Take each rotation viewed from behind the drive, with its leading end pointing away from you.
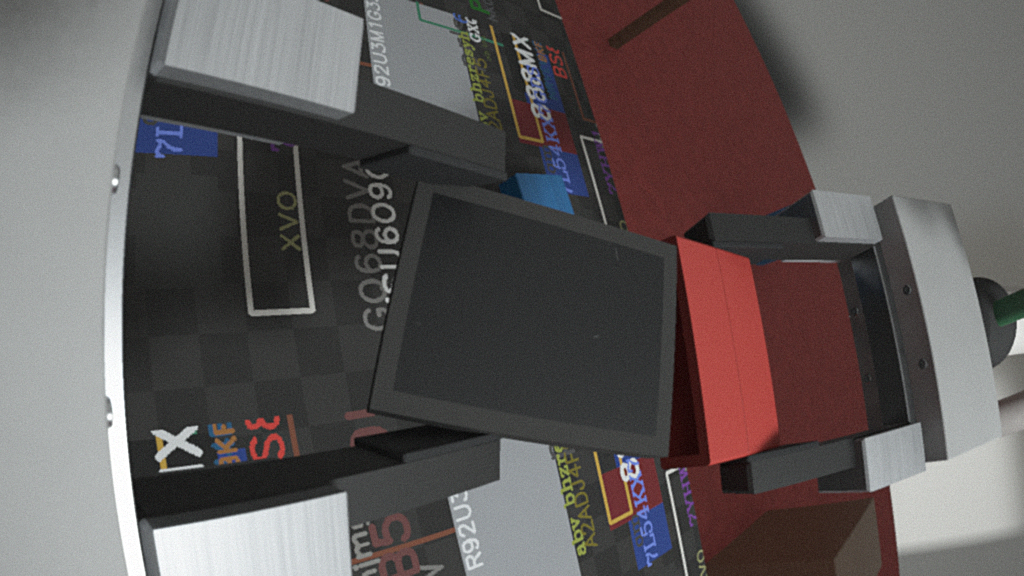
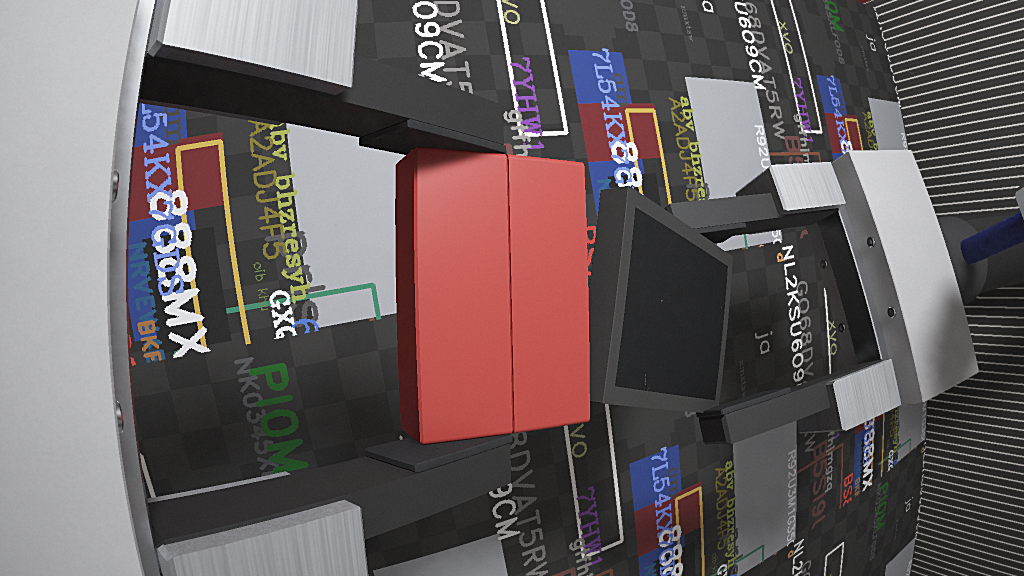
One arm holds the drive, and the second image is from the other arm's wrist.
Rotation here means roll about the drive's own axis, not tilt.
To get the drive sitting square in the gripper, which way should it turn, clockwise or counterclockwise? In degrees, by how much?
Clockwise, 16.9°
